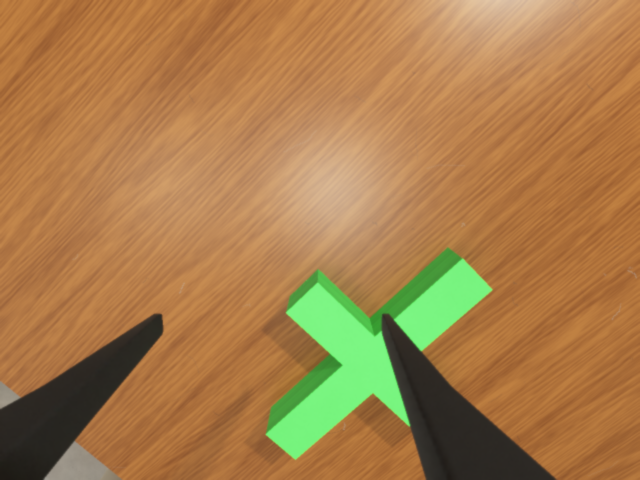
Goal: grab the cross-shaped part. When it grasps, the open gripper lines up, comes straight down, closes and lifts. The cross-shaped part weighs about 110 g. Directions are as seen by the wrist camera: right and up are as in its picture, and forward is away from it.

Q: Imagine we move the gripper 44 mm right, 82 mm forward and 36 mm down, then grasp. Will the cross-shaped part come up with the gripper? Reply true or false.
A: true

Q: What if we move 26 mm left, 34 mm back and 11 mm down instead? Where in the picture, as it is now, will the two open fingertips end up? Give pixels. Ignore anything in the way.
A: (9, 391) and (300, 392)

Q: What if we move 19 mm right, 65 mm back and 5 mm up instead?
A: (126, 368) and (549, 369)

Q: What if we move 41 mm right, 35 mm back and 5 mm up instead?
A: (271, 332) and (567, 332)

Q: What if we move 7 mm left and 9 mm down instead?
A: (143, 350) and (362, 350)

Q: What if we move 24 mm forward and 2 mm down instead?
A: (186, 314) and (372, 314)

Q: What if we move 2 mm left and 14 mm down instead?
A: (156, 362) and (375, 362)

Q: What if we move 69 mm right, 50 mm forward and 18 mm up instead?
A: (352, 261) and (513, 261)
